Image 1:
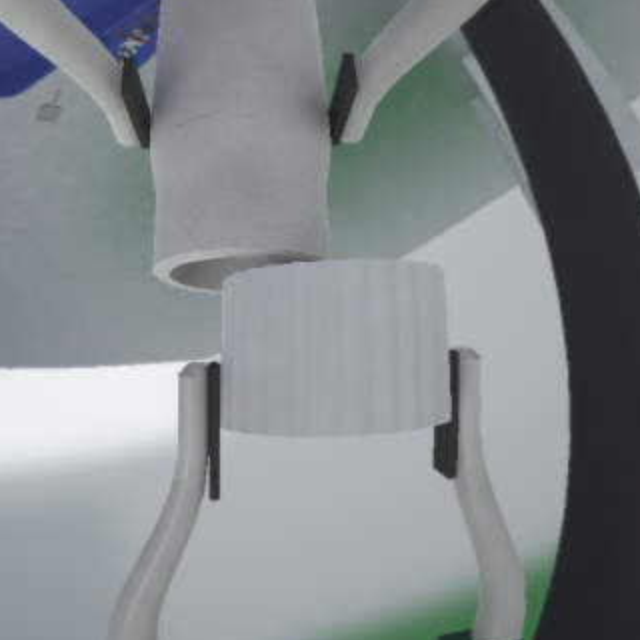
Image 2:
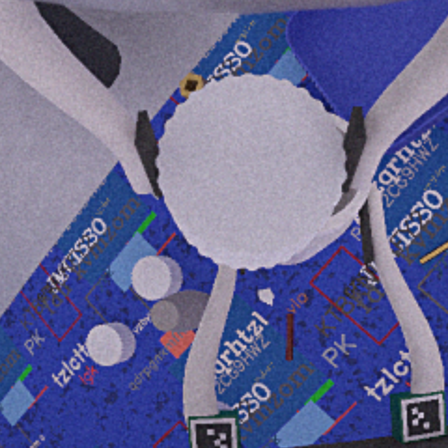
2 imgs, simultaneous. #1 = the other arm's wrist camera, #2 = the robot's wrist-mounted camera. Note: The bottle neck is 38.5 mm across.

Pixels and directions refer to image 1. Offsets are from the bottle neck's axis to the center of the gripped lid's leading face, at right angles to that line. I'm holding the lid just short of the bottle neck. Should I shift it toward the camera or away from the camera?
I should shift it away from the camera.

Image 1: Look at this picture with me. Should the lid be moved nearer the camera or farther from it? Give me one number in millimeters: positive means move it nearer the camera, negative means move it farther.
-5 mm

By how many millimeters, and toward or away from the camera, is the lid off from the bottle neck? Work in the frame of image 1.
5 mm toward the camera.

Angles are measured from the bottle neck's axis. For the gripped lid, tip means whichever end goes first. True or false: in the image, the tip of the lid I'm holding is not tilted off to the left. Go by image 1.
True

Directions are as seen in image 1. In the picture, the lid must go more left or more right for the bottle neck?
More left

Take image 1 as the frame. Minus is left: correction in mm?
-19 mm

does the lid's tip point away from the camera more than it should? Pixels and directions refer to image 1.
no

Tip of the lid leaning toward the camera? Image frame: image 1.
Yes
